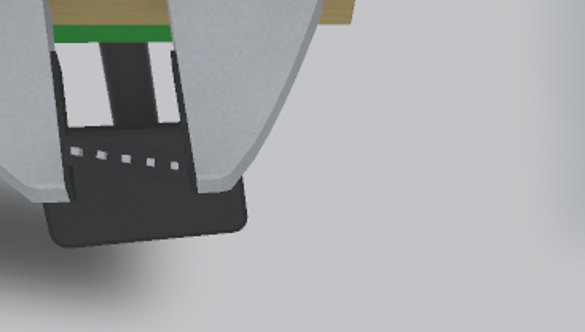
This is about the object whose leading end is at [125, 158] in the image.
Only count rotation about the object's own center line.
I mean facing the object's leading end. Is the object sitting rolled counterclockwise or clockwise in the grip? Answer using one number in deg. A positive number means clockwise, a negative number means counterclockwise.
11.7

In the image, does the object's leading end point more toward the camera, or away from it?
Toward

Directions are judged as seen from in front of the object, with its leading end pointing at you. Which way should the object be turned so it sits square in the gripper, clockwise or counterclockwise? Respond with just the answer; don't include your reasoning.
Counterclockwise

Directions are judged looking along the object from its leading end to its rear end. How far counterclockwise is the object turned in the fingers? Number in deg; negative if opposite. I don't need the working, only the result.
-11.7

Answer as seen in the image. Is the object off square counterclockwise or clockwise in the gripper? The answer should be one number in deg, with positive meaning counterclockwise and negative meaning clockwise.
-11.7
